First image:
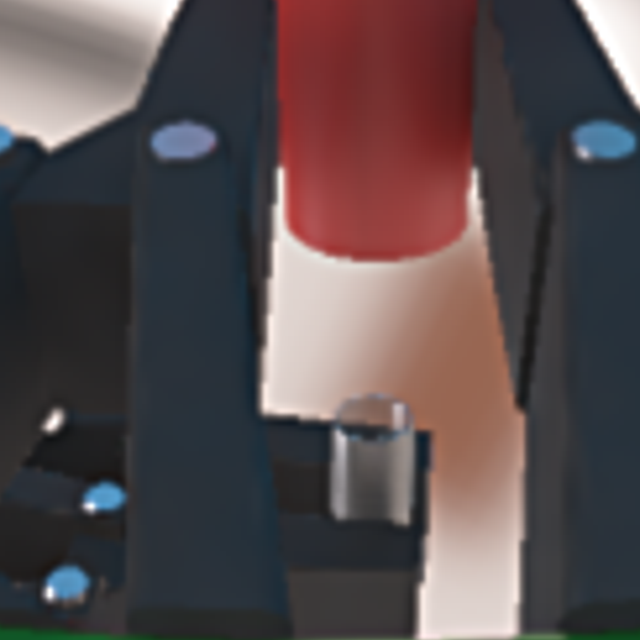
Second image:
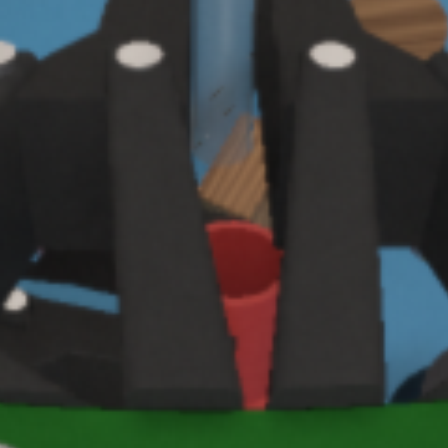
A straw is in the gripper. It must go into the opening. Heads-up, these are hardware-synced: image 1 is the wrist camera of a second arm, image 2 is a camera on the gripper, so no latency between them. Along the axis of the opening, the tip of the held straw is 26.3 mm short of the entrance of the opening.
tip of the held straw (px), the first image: (372, 418)
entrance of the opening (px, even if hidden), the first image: (376, 215)
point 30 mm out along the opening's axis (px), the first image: (376, 427)
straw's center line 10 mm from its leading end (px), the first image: (372, 480)
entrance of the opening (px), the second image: (233, 261)
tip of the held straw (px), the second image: (221, 146)
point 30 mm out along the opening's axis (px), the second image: (240, 126)
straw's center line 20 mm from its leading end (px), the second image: (224, 36)
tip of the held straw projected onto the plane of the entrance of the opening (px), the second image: (217, 262)
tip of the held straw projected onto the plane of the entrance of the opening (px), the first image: (372, 227)
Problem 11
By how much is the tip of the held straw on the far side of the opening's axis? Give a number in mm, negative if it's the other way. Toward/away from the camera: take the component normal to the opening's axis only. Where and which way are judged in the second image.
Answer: 0
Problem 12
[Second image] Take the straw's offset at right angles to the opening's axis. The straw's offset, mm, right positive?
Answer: -3 mm
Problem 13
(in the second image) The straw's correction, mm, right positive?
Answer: 3 mm
